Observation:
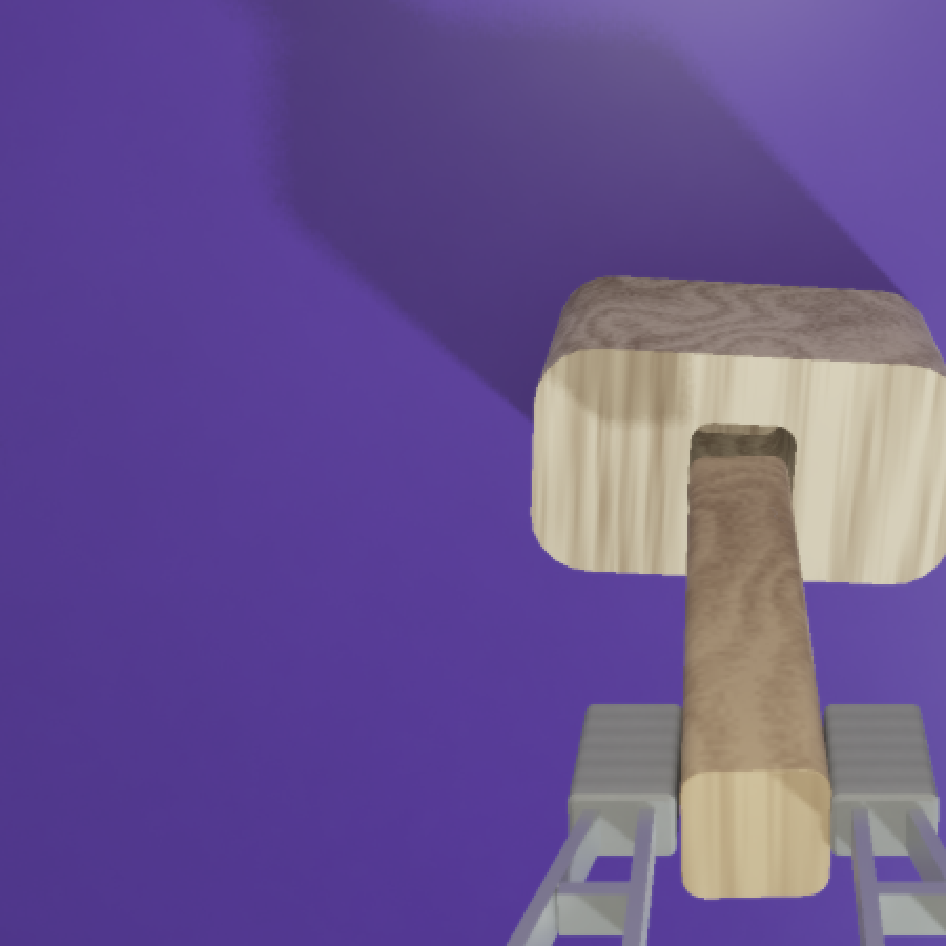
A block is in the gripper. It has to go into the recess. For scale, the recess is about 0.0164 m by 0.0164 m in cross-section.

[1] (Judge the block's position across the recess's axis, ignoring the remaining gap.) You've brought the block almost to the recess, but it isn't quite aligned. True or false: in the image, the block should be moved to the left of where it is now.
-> False

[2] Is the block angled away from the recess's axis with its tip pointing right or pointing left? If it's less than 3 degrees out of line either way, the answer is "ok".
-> ok

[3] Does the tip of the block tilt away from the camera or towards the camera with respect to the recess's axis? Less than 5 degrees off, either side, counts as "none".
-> none

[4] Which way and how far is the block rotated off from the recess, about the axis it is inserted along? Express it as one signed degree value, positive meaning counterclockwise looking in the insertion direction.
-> +4°

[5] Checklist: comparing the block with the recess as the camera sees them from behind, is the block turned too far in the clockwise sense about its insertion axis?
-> No

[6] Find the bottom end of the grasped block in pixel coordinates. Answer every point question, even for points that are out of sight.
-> (738, 501)

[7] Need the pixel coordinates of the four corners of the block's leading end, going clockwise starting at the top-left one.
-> (688, 457), (788, 455), (787, 545), (690, 546)

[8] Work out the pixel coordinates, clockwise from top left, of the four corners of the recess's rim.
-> (691, 421), (798, 427), (790, 523), (685, 518)

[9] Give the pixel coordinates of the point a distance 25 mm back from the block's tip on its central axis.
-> (743, 591)

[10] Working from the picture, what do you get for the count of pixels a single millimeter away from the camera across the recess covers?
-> 5.9

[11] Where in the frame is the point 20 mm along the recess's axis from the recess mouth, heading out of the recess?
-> (745, 535)

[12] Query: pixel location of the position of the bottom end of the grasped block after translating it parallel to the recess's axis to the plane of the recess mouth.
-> (736, 467)

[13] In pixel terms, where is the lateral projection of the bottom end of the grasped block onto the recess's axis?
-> (743, 508)

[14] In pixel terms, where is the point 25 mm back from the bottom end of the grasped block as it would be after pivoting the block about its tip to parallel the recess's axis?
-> (743, 591)
